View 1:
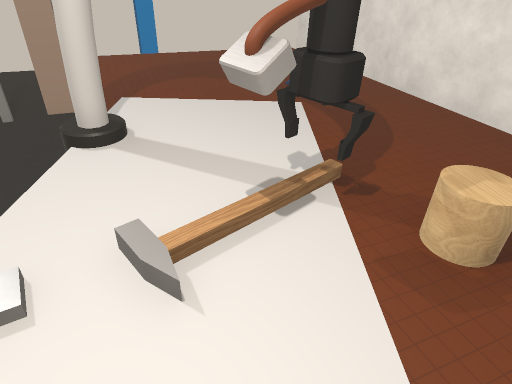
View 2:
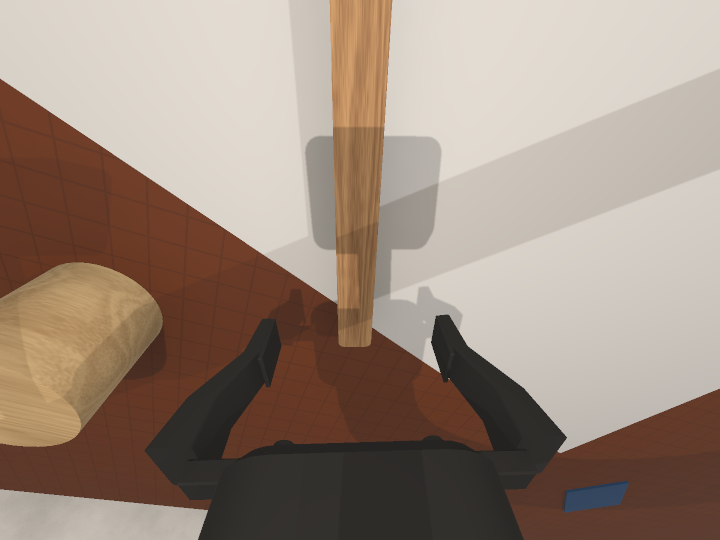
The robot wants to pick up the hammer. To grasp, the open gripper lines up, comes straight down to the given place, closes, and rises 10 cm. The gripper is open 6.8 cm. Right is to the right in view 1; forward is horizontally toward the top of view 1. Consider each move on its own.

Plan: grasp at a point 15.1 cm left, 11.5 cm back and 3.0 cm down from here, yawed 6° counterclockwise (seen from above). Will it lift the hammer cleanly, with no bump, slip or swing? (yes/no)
no

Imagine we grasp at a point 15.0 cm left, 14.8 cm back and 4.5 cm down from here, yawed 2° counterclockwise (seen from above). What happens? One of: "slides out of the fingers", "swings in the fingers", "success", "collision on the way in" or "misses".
collision on the way in

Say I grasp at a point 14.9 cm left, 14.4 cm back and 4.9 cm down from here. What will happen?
A finger hits the hammer on the way in.

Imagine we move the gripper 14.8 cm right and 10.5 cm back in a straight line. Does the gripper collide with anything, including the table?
Yes.

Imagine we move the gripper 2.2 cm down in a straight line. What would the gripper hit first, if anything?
Nothing

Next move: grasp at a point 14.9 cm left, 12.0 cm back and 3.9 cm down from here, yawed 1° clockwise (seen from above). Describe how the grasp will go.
It's held firmly, and lifts cleanly.
